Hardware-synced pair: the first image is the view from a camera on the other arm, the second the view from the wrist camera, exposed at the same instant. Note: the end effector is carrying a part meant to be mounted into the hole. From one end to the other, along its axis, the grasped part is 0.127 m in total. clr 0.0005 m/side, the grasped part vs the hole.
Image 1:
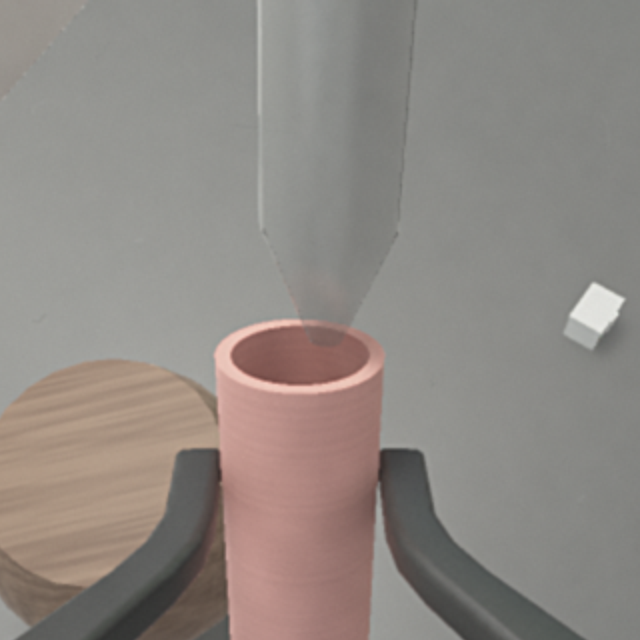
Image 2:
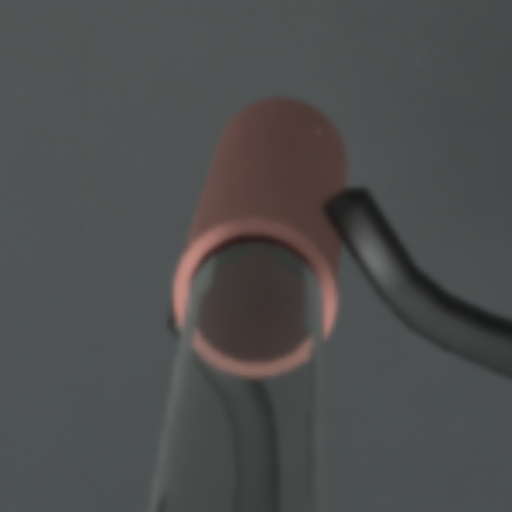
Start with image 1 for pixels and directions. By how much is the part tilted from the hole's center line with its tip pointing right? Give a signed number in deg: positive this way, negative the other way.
-1
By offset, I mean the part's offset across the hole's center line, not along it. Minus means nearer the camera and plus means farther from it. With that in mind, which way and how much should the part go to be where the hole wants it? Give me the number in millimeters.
-4.6 mm
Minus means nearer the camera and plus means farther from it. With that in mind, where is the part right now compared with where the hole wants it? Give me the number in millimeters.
+4.6 mm
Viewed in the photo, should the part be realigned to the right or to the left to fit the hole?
Left
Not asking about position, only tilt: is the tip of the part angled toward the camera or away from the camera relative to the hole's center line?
Away
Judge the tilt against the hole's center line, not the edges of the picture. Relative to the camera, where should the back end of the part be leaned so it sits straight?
Away from the camera
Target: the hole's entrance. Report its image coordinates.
(299, 353)
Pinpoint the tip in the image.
(325, 339)
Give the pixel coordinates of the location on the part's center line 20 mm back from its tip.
(329, 215)
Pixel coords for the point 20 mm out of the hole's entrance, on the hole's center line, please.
(299, 225)
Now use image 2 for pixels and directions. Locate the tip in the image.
(259, 263)
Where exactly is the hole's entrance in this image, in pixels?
(254, 300)
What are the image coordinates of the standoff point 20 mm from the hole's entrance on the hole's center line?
(244, 349)
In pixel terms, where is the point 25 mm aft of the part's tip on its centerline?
(253, 328)
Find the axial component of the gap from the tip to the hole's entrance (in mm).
0.3
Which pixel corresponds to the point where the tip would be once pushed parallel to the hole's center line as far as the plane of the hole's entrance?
(259, 263)
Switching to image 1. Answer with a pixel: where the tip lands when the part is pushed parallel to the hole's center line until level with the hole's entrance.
(325, 341)
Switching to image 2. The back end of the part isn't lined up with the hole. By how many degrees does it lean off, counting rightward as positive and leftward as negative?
+2°
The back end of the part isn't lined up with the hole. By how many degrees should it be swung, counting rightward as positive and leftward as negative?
-2°
